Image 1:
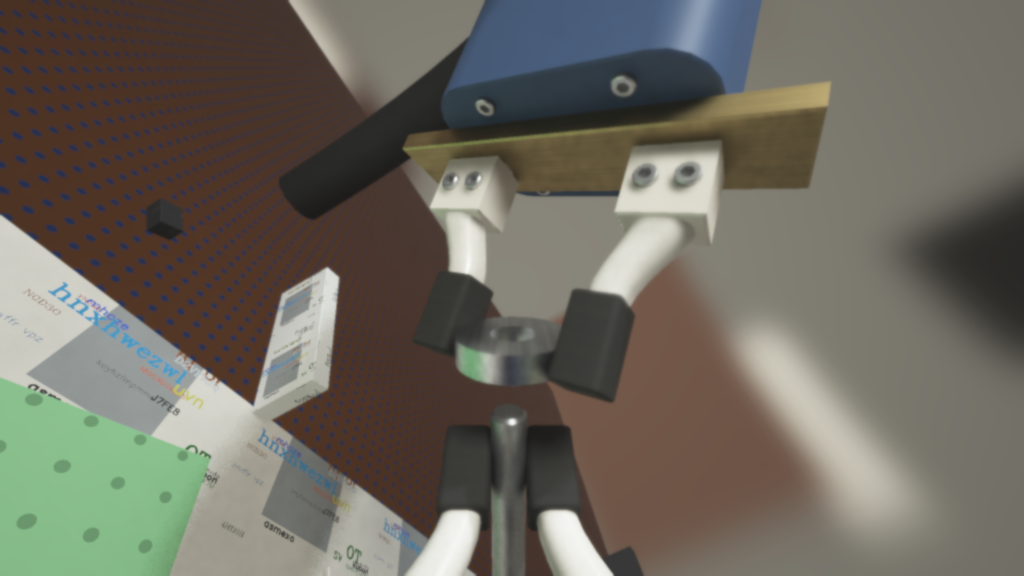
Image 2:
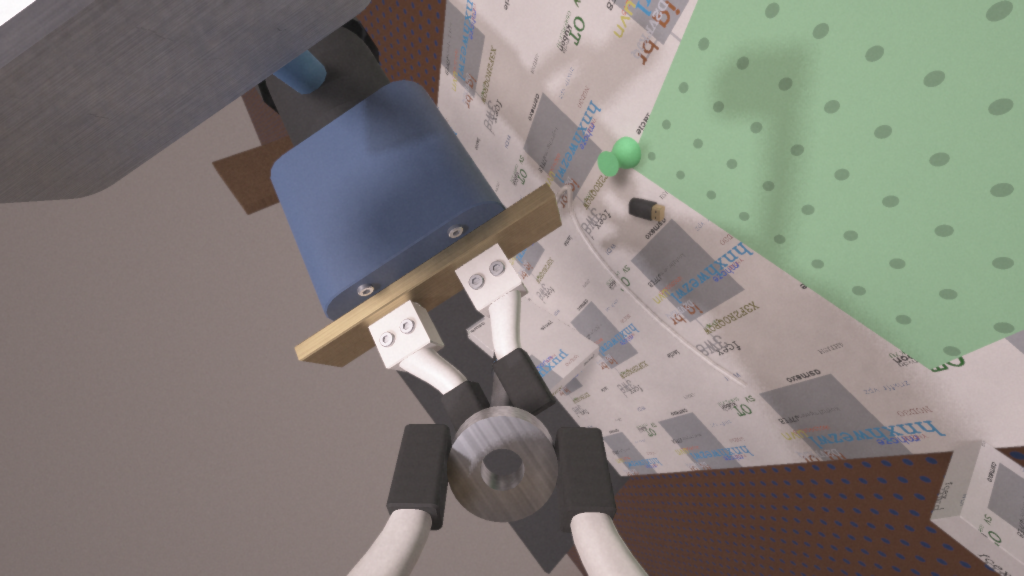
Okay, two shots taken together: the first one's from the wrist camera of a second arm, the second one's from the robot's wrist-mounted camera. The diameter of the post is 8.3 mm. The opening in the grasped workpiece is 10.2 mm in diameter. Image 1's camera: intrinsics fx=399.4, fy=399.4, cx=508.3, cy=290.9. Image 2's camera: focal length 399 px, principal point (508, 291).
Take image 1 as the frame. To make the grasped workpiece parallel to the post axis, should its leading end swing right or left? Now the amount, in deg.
0 degrees

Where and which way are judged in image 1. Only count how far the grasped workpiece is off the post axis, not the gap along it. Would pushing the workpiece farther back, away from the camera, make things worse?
Yes

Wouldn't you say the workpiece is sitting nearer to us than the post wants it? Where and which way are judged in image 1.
No

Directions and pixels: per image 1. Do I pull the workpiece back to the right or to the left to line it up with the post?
left
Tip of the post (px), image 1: (508, 411)
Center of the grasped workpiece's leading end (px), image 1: (513, 360)
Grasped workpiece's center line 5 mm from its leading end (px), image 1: (513, 339)
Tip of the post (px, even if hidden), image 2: (503, 428)
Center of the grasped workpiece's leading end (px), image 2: (502, 455)
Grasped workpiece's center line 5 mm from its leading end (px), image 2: (502, 466)
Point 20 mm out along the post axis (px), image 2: (502, 466)
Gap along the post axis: 11.8 mm
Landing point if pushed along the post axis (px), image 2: (503, 434)
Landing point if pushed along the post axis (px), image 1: (513, 408)
